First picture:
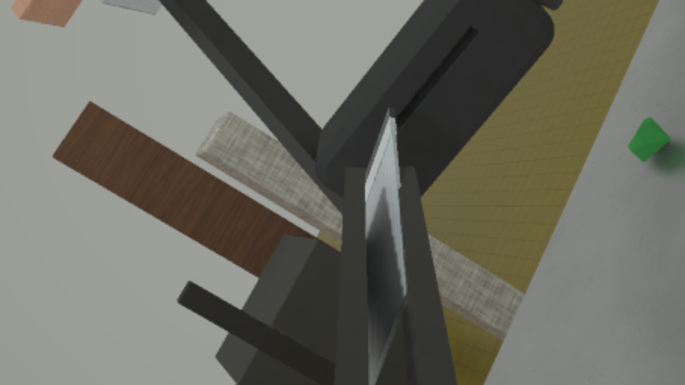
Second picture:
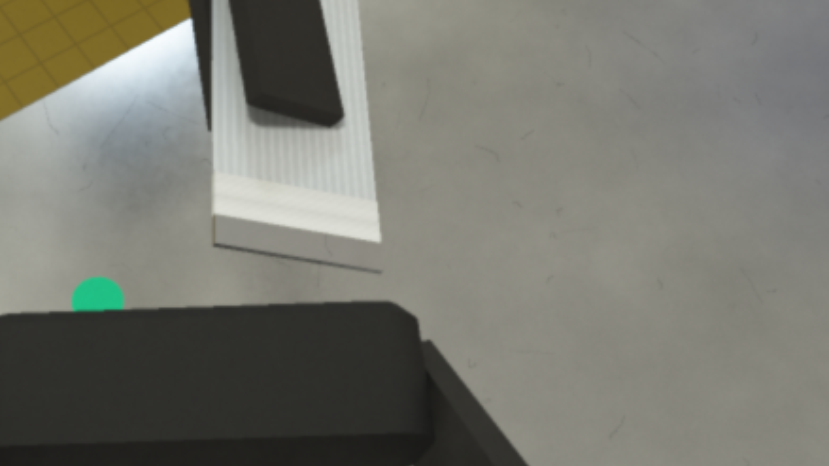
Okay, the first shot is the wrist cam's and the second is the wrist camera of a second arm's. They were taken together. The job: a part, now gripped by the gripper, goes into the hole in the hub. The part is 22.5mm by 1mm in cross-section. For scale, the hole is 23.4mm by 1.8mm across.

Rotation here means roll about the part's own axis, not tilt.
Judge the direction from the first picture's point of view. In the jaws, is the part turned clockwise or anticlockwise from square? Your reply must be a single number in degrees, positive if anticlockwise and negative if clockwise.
-18.1
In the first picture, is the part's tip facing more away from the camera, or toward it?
away
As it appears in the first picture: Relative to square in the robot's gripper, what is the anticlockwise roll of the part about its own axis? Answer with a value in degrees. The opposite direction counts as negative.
-18.1
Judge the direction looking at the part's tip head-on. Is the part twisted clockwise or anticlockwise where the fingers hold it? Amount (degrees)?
anticlockwise, 18.1°
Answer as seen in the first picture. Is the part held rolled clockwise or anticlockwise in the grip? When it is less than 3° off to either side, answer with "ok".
clockwise
